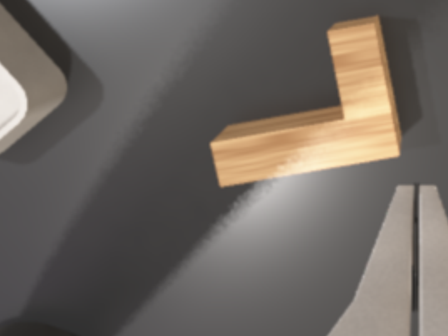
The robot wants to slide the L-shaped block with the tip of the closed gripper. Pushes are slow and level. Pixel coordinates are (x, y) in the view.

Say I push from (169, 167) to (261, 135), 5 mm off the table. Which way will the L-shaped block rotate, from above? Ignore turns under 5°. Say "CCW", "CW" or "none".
none
